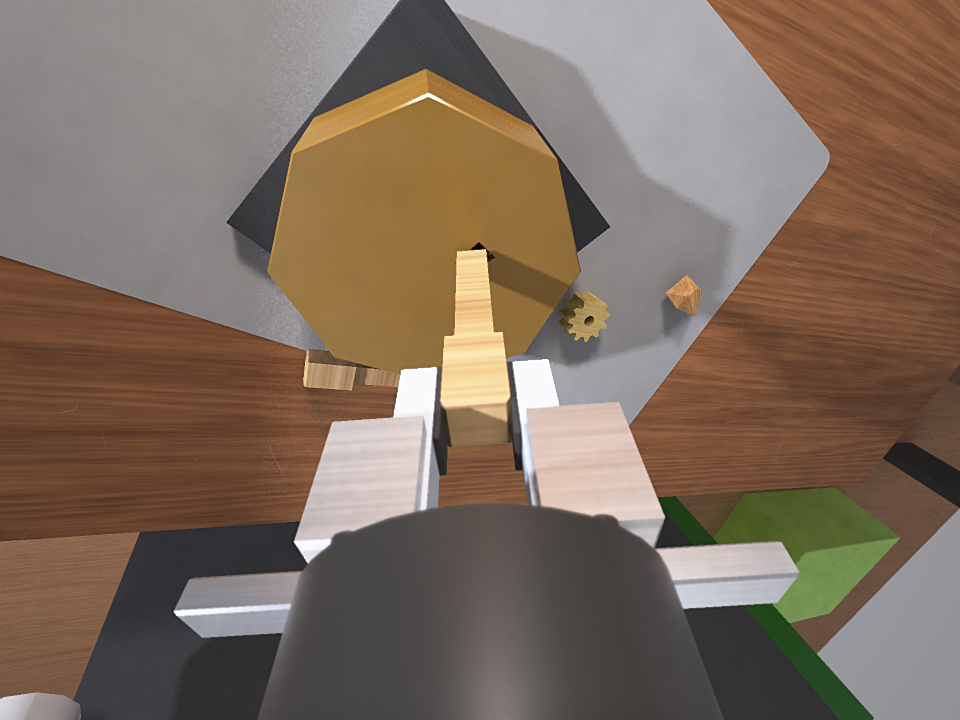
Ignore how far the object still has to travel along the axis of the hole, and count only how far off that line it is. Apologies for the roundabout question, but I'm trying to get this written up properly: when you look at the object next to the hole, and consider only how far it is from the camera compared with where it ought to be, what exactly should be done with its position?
Move it farther from the camera

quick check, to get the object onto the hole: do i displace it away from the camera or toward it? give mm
away from the camera, 1.9 mm

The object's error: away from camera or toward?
Toward the camera.

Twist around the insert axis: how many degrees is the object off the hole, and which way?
38°, clockwise

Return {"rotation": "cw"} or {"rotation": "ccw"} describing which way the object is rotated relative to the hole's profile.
{"rotation": "cw"}

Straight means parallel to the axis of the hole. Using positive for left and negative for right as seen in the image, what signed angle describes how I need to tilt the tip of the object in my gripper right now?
4°

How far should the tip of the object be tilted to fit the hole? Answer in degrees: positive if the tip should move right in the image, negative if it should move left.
-4°

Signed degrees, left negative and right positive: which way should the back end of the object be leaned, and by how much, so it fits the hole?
+4°

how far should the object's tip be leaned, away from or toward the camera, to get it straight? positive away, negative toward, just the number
-4°

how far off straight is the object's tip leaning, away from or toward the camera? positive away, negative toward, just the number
+4°

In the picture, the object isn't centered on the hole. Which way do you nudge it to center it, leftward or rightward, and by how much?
Rightward, 1.1 mm
